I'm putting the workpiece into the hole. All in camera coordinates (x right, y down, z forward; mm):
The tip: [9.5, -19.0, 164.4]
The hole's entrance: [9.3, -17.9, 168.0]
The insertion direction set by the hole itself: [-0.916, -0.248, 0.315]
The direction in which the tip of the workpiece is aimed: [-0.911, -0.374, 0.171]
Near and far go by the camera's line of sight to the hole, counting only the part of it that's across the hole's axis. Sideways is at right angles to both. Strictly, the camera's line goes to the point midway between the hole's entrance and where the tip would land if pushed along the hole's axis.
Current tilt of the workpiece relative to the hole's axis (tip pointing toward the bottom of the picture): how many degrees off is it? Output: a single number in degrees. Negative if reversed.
-8

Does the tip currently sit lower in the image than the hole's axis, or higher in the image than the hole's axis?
higher

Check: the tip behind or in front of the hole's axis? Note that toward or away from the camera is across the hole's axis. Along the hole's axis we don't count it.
in front

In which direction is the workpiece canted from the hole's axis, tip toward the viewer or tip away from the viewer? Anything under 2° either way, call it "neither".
toward
